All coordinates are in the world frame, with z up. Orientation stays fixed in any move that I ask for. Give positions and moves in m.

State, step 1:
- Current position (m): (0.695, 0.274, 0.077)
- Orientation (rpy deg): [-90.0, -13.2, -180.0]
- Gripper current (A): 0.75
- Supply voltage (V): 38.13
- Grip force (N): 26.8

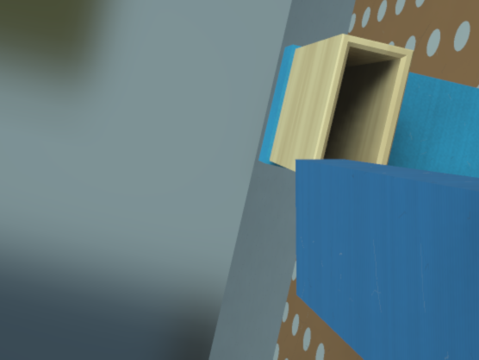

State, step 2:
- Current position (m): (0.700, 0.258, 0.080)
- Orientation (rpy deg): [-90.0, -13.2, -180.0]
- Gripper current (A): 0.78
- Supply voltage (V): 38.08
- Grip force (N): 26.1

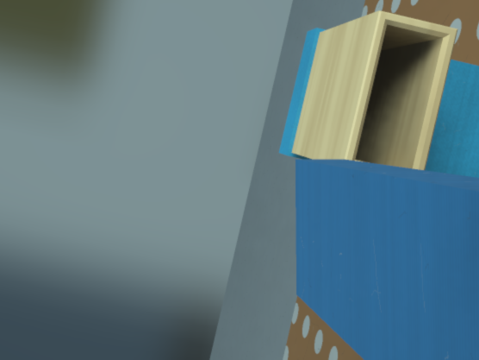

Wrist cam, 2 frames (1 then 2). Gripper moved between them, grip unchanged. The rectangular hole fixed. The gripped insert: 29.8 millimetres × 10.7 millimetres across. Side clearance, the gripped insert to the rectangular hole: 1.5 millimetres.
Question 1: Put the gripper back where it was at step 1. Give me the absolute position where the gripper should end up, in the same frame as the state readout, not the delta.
(0.695, 0.274, 0.077)
